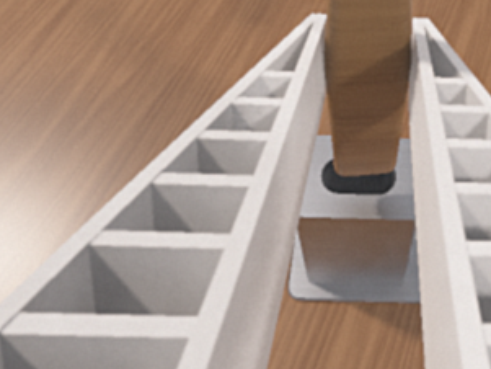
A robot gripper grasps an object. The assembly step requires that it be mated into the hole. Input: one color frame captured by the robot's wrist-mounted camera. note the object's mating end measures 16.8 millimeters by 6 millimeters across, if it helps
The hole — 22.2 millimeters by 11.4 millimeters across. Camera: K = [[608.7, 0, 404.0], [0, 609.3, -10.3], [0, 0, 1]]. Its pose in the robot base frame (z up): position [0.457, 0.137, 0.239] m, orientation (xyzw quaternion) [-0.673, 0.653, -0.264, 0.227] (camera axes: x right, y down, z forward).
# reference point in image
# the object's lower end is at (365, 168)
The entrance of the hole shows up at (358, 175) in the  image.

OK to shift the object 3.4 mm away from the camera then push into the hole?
No. Swing the object's tail end 6° away from the camera, pivoting on its lower end. Twist it 7° clockwise, as seen from its tail end. Then make that move, and guide it straight in.
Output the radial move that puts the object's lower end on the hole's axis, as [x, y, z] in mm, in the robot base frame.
[3.3, 2.0, 0.0]
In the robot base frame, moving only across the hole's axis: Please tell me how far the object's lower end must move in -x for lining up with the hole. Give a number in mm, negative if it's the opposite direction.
-3.3
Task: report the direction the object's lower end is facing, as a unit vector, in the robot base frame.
[0.11, 0.00, -0.99]
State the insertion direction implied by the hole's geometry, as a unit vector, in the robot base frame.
[0.00, 0.00, -1.00]
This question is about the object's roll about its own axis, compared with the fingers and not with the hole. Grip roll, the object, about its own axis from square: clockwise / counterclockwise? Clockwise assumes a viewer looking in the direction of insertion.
Counterclockwise
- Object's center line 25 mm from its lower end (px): (366, 134)
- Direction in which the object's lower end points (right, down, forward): [-0.06, 0.56, 0.82]
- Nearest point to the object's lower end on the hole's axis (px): (358, 156)
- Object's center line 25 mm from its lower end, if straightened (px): (366, 123)
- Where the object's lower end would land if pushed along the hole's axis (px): (364, 186)
